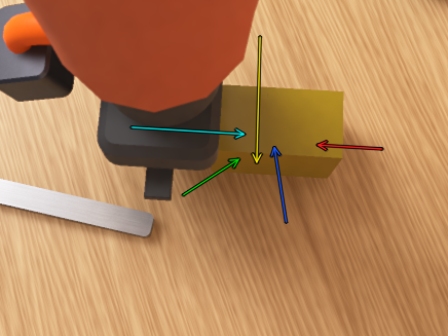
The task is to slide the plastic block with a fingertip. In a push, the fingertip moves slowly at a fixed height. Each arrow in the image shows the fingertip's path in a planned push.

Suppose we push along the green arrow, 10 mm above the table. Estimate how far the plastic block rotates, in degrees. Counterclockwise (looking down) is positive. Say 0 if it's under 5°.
-22
